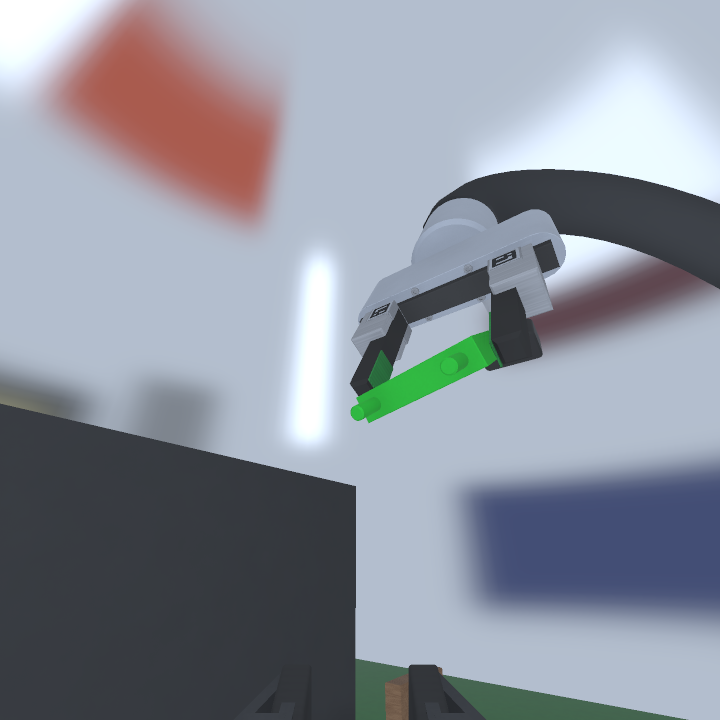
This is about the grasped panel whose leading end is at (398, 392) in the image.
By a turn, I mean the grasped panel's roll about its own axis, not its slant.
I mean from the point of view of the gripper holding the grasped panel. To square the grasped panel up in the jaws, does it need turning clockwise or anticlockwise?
anticlockwise
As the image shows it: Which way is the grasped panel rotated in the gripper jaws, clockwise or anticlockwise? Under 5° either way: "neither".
anticlockwise
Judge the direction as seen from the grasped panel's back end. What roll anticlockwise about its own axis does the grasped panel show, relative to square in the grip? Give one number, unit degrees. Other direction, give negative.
-10
